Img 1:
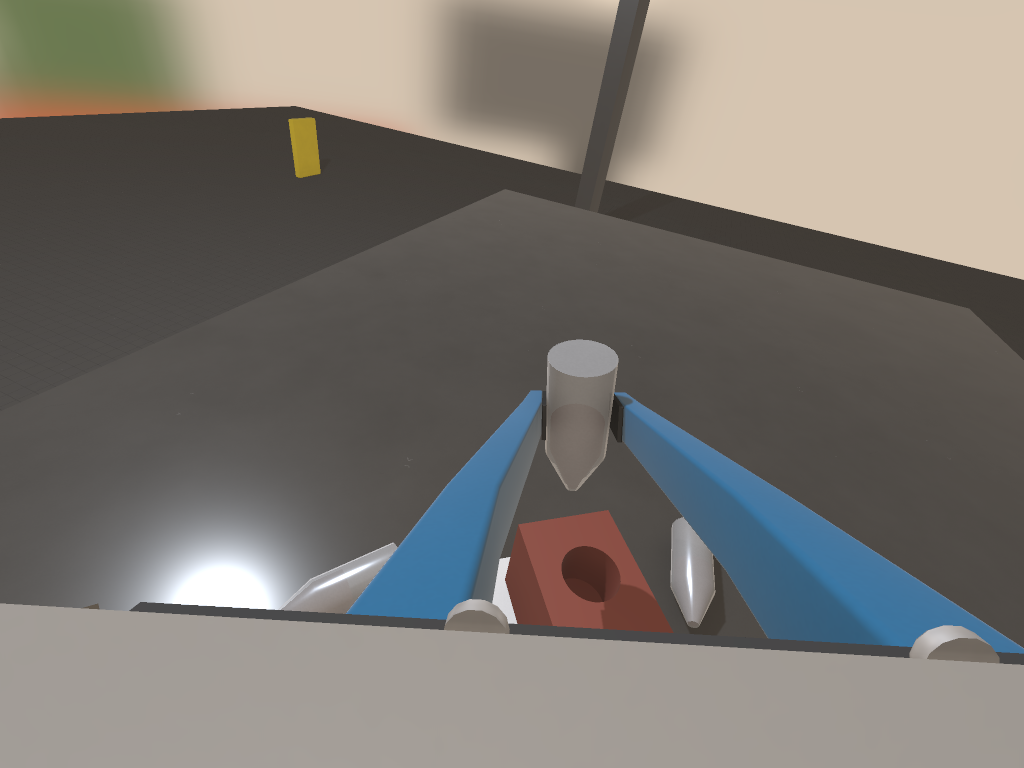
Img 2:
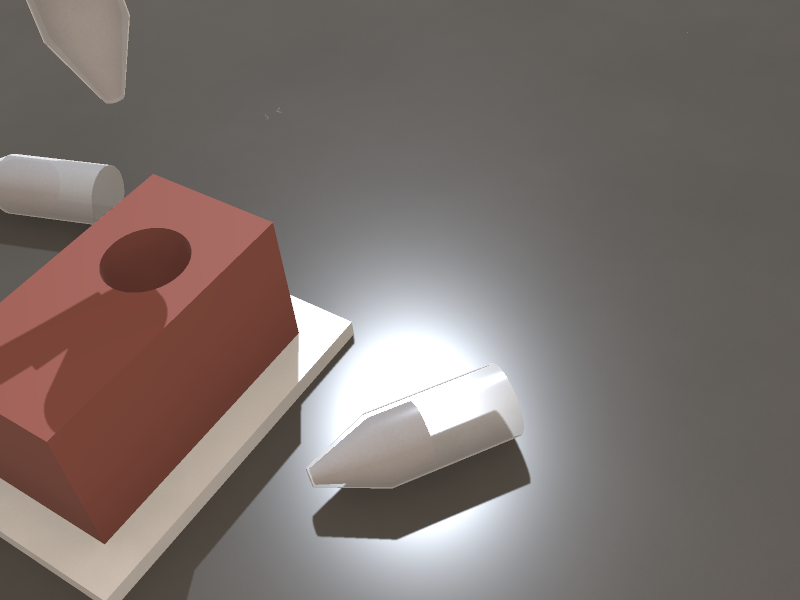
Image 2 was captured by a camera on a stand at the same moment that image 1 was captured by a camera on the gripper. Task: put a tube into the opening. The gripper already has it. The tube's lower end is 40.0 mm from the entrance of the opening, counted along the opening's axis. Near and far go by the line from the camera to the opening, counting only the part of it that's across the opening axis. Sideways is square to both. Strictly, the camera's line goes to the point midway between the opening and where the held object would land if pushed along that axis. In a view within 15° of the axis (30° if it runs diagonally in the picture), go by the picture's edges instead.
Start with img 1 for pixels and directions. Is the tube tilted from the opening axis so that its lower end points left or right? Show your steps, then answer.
Lower end at (572, 485)
50 mm back along its center line: (580, 383)
If it were straight, that would be at (605, 385)
The difference has a component of 23.7 px left
At about 3.05 px/mm, that's 23.7 / 3.05 = 7.8 mm
Its rear end leans asin(7.8 / 50) = 9° that way, so its lower end points right
=> Right
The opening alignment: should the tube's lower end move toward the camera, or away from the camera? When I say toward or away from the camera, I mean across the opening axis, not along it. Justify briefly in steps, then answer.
Img 1: lower end at (572, 485), opening at (591, 572)
Img 2: lower end at (114, 98), opening at (145, 259)
Let g be the gap along the axis, d the offset away from img 1's camera, and s the offset to the right in img 1
s ≈ -19.4 mm
In img 1 it looks 25.5 mm out along the axis: 0.58 g + 0.82 d + 0.06 s = 25.5
In img 2 it looks 42.6 mm out along the axis: 0.76 g - 0.08 d - 0.65 s = 42.6
Solving: g = 39.9 mm, d = 4.3 mm
=> Toward
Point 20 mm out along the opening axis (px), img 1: (603, 545)
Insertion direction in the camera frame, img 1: [-0.14, 0.79, 0.59]
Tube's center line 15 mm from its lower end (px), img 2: (93, 46)
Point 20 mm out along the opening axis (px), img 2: (125, 205)
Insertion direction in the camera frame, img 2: [0.08, 0.69, 0.72]
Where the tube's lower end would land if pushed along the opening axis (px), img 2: (153, 211)
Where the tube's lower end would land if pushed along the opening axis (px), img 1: (552, 544)
